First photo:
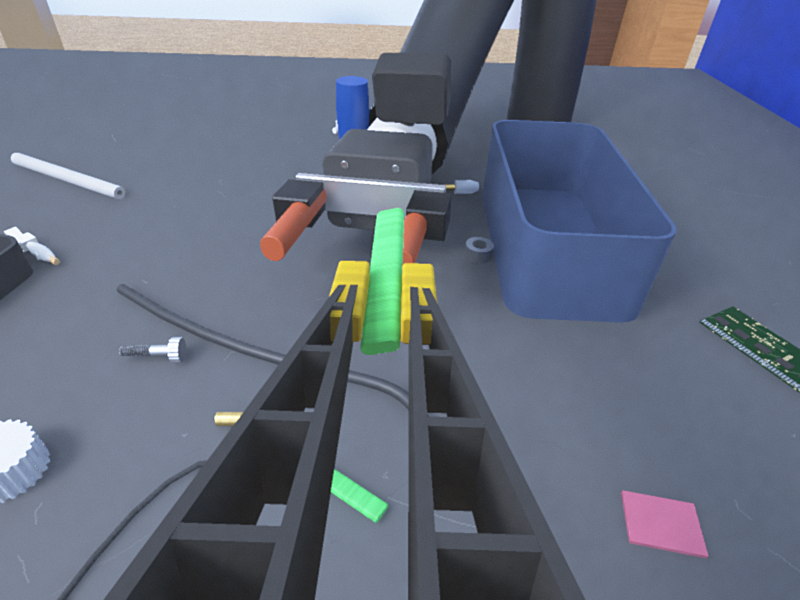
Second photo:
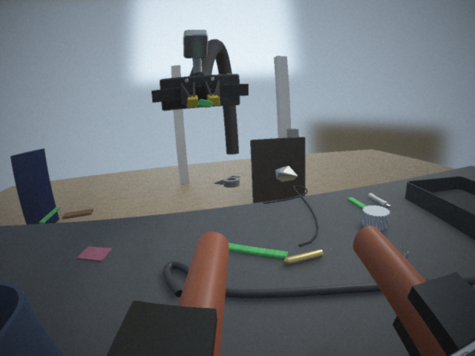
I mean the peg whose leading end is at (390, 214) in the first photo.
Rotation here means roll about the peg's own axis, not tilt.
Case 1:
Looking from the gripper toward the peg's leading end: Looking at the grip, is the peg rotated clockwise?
No

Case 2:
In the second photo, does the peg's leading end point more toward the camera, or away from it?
Toward
